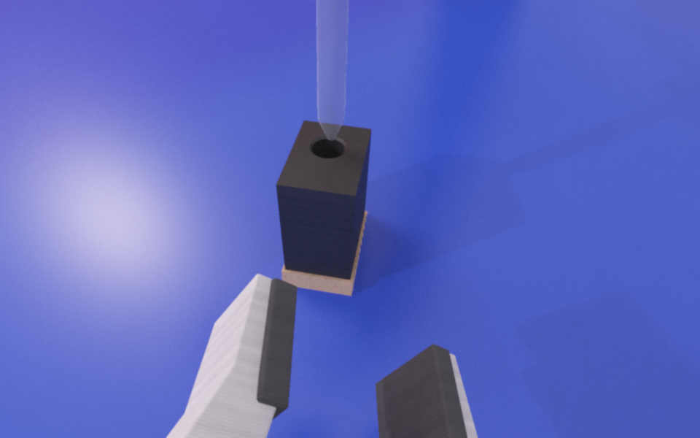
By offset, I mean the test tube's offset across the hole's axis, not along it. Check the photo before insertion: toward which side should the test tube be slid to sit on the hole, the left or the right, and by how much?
The left, 1.0 mm
